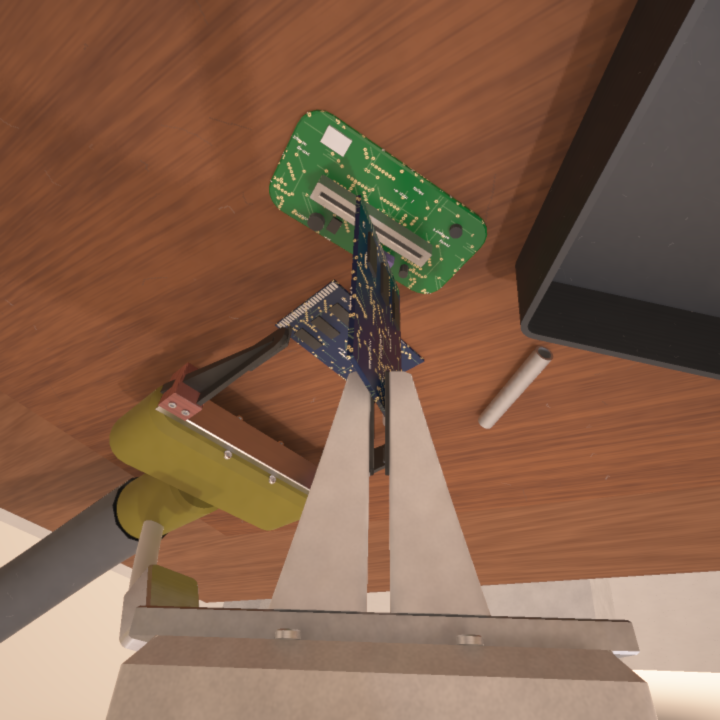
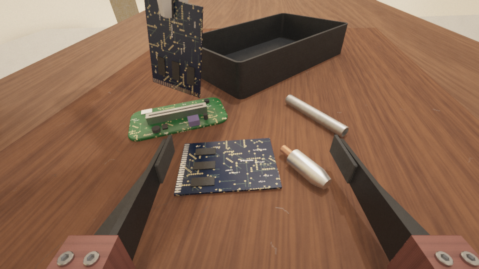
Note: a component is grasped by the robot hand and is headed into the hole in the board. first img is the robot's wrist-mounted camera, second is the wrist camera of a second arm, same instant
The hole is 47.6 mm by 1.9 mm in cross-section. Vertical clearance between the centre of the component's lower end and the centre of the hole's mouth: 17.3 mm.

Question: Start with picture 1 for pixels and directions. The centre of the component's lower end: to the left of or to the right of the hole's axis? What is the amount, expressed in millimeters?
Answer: right, 5.0 mm
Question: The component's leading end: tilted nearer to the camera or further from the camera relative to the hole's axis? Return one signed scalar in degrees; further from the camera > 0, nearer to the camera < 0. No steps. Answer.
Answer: -5
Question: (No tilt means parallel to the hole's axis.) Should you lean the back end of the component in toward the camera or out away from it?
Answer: toward
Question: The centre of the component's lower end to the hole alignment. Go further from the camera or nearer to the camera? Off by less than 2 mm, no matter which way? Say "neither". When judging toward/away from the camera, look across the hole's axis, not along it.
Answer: further
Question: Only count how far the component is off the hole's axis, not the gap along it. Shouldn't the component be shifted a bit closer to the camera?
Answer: No
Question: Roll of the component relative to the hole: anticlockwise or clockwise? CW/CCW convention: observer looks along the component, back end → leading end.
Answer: clockwise
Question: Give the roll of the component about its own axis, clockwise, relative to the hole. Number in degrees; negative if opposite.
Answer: 41
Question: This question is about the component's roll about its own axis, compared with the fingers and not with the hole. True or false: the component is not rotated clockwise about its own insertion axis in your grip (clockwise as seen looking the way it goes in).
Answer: True
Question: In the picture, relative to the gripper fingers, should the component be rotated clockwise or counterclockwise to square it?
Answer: It should be rotated clockwise.
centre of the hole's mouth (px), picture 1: [372, 227]
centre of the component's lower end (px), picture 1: [380, 248]
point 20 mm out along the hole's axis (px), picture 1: [363, 255]
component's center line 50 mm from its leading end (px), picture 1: [379, 356]
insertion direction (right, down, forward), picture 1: [0.17, -0.72, 0.67]
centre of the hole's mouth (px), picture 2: [176, 110]
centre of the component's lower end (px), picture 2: [176, 89]
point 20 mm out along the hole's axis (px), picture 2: [171, 89]
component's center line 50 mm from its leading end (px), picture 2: [173, 26]
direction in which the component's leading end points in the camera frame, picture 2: [-0.13, 0.78, 0.61]
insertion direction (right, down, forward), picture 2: [0.05, 0.77, 0.63]
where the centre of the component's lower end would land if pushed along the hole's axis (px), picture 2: [180, 106]
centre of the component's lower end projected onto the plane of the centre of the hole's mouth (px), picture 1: [386, 223]
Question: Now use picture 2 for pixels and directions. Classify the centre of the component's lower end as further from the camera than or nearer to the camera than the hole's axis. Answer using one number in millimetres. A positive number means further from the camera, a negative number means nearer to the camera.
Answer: 4.4
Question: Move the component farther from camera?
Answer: No
